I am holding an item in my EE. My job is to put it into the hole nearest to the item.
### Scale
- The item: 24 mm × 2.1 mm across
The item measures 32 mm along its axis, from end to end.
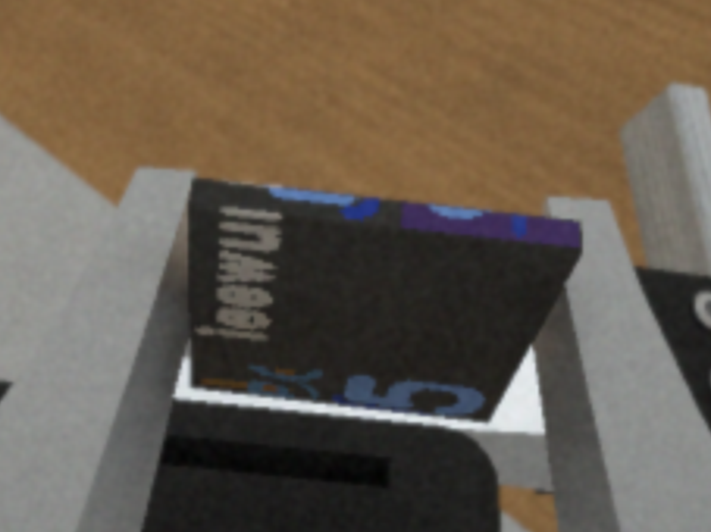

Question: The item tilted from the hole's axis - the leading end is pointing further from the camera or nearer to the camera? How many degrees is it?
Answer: 1° further
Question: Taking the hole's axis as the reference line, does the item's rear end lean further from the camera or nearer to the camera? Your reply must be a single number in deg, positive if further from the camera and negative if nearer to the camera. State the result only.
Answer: -1
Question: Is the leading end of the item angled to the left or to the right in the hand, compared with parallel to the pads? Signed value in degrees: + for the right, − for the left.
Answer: -5
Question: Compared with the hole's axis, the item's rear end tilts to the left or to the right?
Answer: Right
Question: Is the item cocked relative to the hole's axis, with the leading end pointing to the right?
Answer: No
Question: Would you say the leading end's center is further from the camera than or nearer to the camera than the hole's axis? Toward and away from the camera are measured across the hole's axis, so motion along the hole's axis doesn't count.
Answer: Further
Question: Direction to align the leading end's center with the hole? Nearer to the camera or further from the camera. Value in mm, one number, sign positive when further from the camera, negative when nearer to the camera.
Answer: -2.1
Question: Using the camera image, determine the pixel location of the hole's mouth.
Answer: [248, 458]
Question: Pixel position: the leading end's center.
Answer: [339, 393]
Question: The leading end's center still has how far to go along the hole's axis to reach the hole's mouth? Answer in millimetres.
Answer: 10.3 mm
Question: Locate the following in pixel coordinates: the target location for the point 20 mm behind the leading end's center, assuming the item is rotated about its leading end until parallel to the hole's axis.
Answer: [351, 286]
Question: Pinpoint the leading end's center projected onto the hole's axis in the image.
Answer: [246, 415]
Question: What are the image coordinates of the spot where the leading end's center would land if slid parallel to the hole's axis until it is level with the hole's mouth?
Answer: [334, 437]
